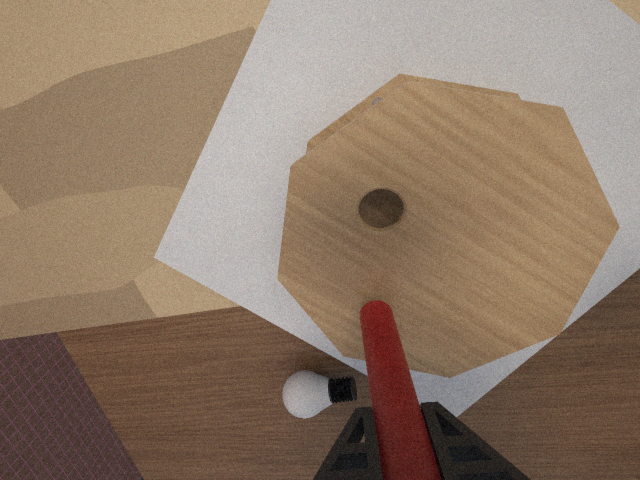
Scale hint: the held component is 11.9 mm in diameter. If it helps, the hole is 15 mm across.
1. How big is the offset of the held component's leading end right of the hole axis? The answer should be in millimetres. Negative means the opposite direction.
-3

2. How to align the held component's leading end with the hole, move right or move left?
Right

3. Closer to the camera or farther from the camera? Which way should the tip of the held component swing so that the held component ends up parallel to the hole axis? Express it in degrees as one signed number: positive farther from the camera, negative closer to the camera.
-4

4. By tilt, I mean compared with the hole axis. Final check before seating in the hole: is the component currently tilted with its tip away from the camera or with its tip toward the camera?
It is tilted with its tip 4° away from the camera.

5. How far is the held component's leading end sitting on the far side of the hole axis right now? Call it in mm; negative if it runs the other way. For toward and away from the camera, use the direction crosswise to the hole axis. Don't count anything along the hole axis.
38

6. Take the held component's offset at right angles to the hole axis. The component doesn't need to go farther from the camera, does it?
No, it doesn't.

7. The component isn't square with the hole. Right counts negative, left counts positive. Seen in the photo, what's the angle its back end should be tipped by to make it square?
6°

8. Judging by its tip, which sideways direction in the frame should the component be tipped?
Right

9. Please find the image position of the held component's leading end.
(375, 314)

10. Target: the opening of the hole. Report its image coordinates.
(381, 211)

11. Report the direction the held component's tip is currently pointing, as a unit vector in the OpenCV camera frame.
[0.02, -0.36, 0.93]

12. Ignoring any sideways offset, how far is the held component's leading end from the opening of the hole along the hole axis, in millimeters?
4 mm

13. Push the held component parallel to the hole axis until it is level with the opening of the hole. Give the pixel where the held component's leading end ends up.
(375, 307)
